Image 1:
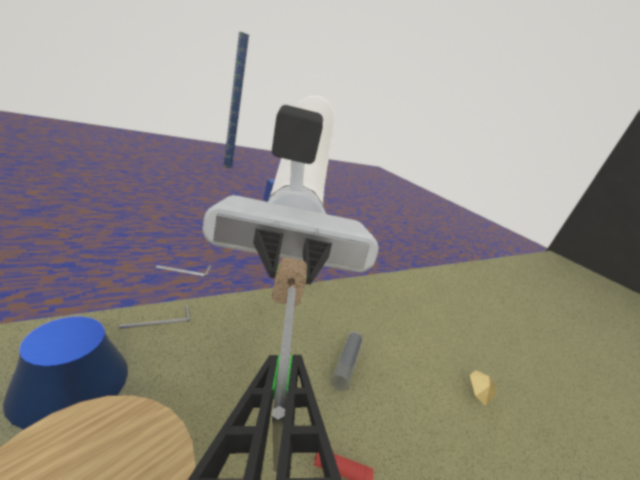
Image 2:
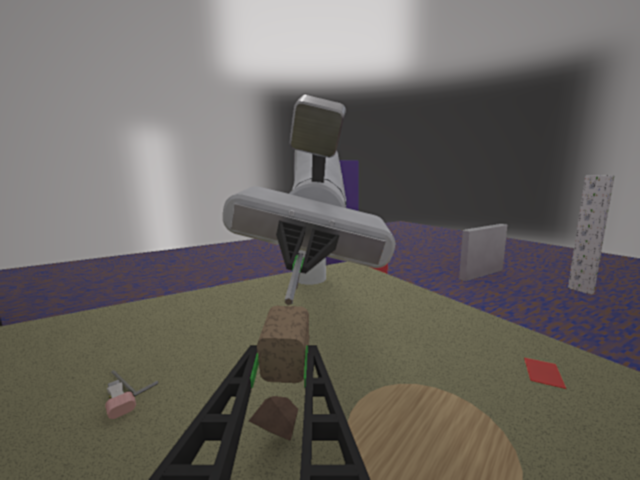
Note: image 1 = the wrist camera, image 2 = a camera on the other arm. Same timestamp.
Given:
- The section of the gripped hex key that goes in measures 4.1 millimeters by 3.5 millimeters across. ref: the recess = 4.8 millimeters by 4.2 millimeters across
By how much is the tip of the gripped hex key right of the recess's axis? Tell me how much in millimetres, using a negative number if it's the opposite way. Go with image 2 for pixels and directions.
-1.4
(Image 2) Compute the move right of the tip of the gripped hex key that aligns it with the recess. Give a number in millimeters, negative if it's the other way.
+1.4
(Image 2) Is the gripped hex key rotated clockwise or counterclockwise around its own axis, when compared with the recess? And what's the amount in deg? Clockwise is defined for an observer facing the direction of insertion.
Hard to tell from this view: somewhere between 0.0° and 29.0° counterclockwise. A closer look or another angle would help.
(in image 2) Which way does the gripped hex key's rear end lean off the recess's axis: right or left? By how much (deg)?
0.4° left
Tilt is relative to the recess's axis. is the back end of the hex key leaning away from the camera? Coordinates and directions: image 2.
yes
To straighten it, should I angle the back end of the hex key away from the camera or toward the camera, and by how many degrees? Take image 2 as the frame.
Toward the camera, 7.9 degrees
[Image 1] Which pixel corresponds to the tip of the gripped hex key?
[292, 289]
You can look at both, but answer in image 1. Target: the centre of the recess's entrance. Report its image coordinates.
[291, 282]
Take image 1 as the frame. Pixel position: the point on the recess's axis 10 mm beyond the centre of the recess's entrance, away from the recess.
[289, 290]
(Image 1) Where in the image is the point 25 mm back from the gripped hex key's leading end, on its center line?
[288, 322]
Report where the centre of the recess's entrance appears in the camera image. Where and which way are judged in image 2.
[287, 319]
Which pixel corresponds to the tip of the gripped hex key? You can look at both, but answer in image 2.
[288, 301]
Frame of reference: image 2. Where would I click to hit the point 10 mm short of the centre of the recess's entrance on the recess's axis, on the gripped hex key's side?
[291, 304]
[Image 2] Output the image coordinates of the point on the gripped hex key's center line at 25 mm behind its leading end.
[294, 280]
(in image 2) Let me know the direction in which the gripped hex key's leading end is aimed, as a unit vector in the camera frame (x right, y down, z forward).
[-0.01, 0.25, -0.97]
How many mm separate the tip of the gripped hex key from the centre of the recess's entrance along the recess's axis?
10.9 mm
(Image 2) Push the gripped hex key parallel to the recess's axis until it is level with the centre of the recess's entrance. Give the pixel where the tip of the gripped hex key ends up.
[284, 316]
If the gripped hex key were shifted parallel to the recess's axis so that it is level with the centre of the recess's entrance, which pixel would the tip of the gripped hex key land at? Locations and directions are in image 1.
[293, 281]
